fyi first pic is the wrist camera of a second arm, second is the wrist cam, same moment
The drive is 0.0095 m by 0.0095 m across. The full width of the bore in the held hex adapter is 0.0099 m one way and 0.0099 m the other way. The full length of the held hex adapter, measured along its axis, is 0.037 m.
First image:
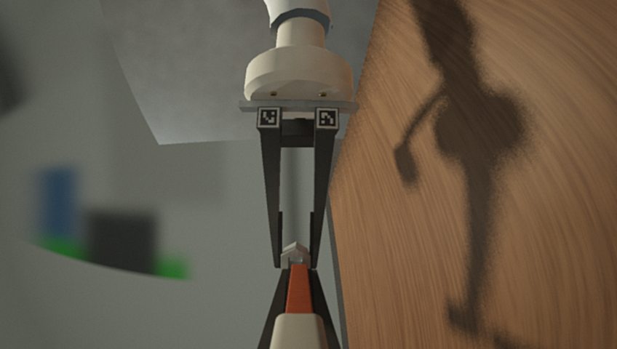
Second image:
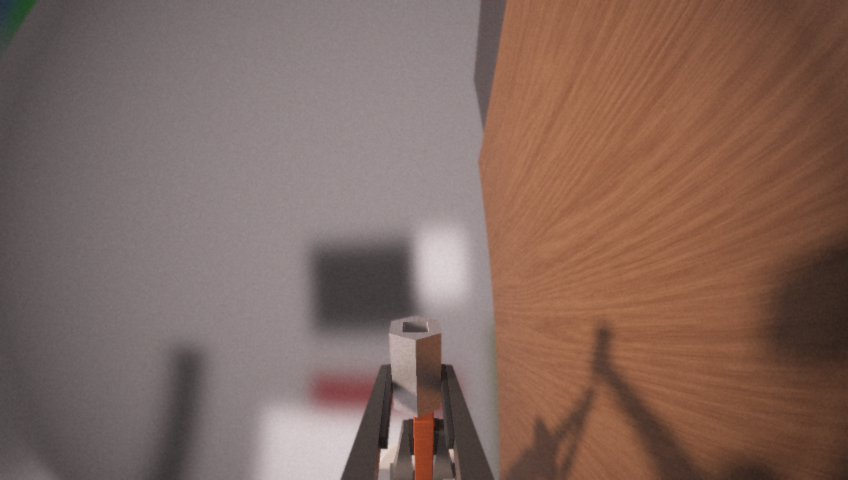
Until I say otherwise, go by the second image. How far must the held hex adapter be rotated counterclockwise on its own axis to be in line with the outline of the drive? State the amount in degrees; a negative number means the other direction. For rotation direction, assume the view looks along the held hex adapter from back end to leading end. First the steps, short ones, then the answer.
Across its leading end, its midline runs from [395, 401] to [439, 401]
Matched to the drive, that would run from [395, 401] to [439, 401]
So it's rolled about 0°
So: 0
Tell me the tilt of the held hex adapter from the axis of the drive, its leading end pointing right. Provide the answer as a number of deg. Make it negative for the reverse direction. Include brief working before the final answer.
Leading end at [417, 401]
30 mm back along its center line: [415, 343]
If it were straight, that would be at [416, 345]
The difference has a component of 0.9 px left
At about 2.54 px/mm, that's 0.9 / 2.54 = 0.4 mm
Its back end leans asin(0.4 / 30) = 1° that way, so its leading end points right
So: 1
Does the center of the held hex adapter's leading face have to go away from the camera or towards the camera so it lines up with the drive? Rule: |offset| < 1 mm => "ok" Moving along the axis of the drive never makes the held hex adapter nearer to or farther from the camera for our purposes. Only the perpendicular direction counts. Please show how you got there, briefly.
The second image: leading end at [417, 401], drive at [423, 414]
The first image: leading end at [295, 264], drive at [299, 271]
Let g be the gap along the axis, d the offset away from the second image's camera, and s the offset to the right in the second image
s ≈ -2.7 mm
In the second image it looks 5.9 mm out along the axis: 0.71 g + 0.7 d + 0.01 s = 5.9
In the first image it looks 4.7 mm out along the axis: 0.3 g - 0.96 d + 0.01 s = 4.7
Solving: g = 10.1 mm, d = -1.8 mm
So: Away
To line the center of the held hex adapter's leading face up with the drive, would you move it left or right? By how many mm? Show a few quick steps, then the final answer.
Leading end at [417, 401], drive at [423, 414]
Gap along the axis ≈ 10.1 mm
Pushed straight on, it lands at [417, 417]
Its miss has a component of 6.0 px left
Scale that way ≈ 2.19 px/mm
Offset = 6.0 / 2.19 = 2.7 mm
So: Right, 2.7 mm
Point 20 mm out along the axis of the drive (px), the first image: [299, 263]
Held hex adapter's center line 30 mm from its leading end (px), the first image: [295, 256]
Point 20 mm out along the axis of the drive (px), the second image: [423, 382]
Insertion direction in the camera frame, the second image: [0.00, 0.98, 0.22]
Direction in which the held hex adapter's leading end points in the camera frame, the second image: [0.01, 0.99, 0.16]
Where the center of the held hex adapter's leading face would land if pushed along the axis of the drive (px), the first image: [295, 268]
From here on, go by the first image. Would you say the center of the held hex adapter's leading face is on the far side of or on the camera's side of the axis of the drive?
Camera's side
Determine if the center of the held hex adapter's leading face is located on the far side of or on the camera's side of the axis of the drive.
Camera's side
